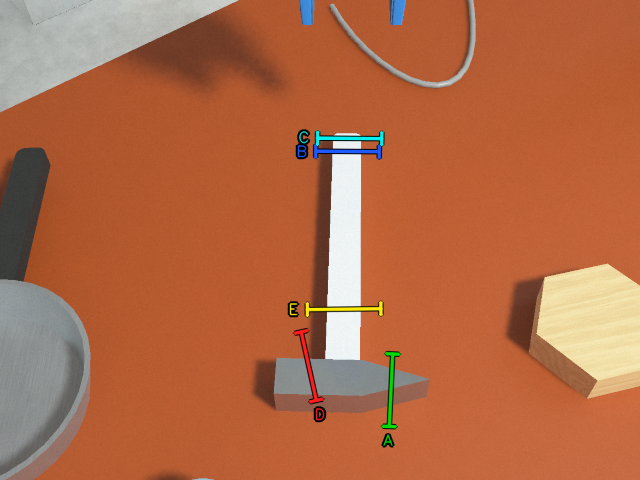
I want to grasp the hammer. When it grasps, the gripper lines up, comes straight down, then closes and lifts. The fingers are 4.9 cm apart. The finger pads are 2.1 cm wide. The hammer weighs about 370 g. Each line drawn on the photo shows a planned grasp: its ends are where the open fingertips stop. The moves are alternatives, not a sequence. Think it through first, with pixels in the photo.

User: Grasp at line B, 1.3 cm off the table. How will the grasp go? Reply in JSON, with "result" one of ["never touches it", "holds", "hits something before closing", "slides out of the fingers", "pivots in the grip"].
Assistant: Open fingertips: (315, 151) and (379, 151)
Way in: clear.
The fingers overlap it by 0.5 cm from their tips.
Width at the pads: 2.1 cm
Once gripped, the pads press on it head-on.
Weight: about 370 g
Center of mass: (338, 365), 18.4 cm horizontally from the middle of where it's gripped
That's more twist than the pads can resist.
Answer: {"result": "pivots in the grip"}

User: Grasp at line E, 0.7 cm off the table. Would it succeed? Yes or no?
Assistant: Open fingertips: (307, 309) and (380, 308)
Way in: clear.
The fingers overlap it by 1.1 cm from their tips.
Width at the pads: 2.1 cm
Once gripped, the pads press on it head-on.
Weight: about 370 g
Center of mass: (338, 365), 4.5 cm horizontally from the middle of where it's gripped
The pads can hold that.
Answer: Yes

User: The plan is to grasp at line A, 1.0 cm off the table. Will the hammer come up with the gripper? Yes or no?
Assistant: Open fingertips: (389, 426) and (392, 353)
Way in: clear.
The fingers overlap it by 1.4 cm from their tips.
Width at the pads: 1.9 cm
Once gripped, the pads press on it about 15° from head-on.
Weight: about 370 g
Center of mass: (338, 365), 3.5 cm horizontally from the middle of where it's gripped
The pads can hold that.
Answer: Yes
